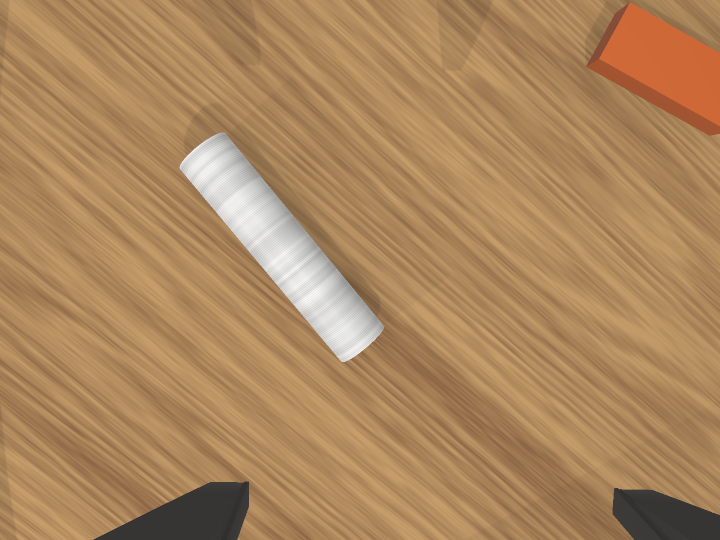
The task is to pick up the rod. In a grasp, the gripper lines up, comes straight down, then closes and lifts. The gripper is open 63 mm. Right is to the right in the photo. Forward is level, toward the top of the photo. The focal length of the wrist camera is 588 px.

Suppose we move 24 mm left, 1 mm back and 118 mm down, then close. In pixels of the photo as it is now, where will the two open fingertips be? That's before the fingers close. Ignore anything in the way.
[239, 342] and [409, 346]

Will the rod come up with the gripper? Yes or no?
No

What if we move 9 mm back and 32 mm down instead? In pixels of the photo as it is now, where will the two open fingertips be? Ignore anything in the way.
[274, 465] and [549, 470]

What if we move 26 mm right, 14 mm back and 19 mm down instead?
[390, 512] and [691, 518]

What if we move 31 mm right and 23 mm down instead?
[416, 441] and [712, 446]

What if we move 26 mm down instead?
[270, 436] and [561, 442]

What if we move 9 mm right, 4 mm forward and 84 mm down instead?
[325, 353] and [524, 357]

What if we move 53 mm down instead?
[284, 396] and [524, 401]
